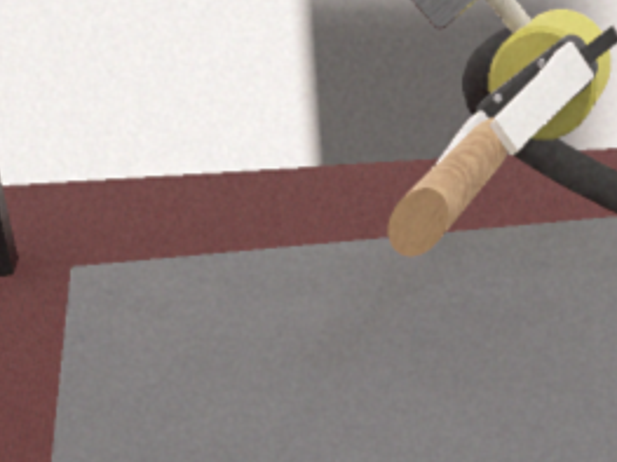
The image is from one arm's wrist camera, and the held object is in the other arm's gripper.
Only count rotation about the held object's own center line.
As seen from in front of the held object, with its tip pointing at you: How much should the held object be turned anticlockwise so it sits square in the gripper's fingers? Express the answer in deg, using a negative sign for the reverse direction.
-16.3
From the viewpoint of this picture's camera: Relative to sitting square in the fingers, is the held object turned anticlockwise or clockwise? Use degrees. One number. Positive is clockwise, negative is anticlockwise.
-16.3
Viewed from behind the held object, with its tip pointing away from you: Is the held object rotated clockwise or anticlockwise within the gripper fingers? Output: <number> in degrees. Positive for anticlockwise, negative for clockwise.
-16.3
